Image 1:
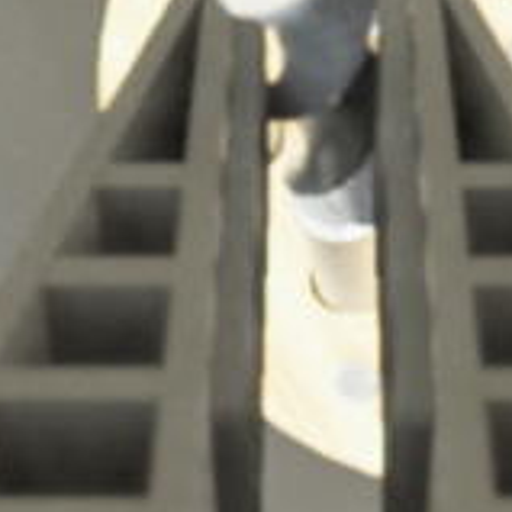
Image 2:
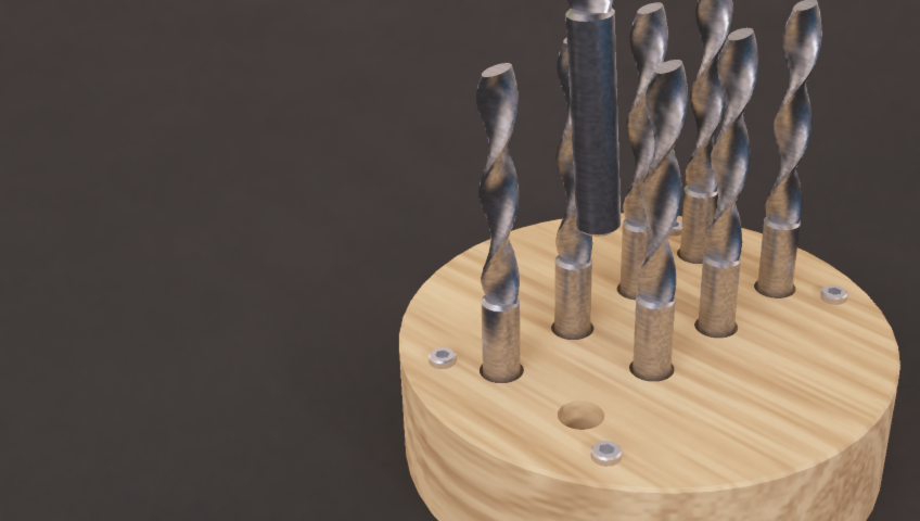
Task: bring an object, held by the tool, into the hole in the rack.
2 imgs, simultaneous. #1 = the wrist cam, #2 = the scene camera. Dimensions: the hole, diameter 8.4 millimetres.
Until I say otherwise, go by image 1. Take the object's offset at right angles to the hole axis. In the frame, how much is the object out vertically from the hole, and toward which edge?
5.9 mm, toward the bottom edge
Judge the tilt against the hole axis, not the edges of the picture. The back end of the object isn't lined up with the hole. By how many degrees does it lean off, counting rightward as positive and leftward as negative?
-3°
